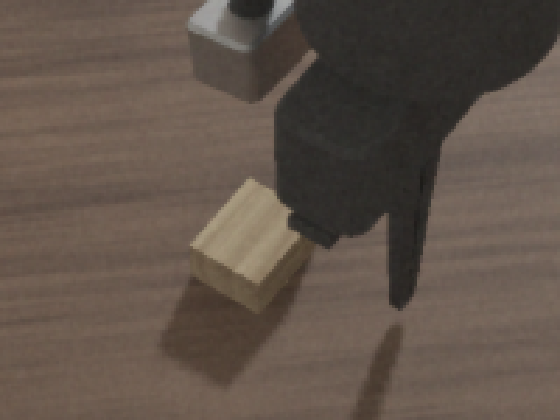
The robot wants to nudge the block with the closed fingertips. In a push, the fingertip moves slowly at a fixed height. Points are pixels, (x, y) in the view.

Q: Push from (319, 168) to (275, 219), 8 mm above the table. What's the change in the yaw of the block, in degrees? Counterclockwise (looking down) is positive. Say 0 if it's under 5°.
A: 0
